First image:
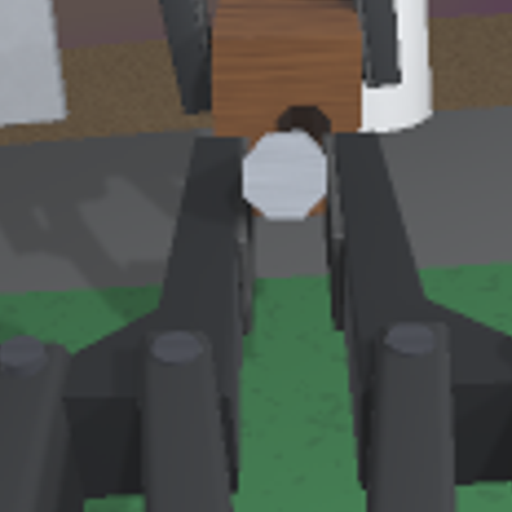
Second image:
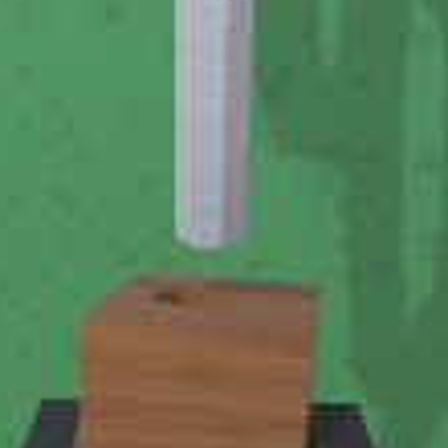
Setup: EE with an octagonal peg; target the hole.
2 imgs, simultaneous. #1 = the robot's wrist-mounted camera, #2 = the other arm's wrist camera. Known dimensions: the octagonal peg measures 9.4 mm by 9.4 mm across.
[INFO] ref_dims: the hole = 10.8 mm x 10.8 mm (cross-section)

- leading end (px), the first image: [293, 156]
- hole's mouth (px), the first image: [303, 131]
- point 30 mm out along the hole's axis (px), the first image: [306, 196]
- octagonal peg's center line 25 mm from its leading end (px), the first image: [291, 160]
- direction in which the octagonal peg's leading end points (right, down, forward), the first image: [0.00, -0.07, 1.00]
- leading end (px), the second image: [211, 231]
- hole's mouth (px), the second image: [192, 297]
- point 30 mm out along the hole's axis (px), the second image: [201, 81]
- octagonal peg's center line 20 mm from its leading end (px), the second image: [213, 97]
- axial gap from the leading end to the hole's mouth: 9.3 mm
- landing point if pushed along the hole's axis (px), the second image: [208, 296]
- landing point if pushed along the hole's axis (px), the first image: [292, 137]

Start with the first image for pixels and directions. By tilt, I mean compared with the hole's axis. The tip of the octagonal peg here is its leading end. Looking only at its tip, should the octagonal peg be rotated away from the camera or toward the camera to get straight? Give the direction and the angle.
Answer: Toward the camera, 21°

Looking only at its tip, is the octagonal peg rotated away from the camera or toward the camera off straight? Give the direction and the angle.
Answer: Away from the camera, 21°

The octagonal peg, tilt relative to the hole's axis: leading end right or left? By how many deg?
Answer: 0 degrees

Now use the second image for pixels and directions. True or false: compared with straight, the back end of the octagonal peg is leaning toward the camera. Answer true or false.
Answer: true
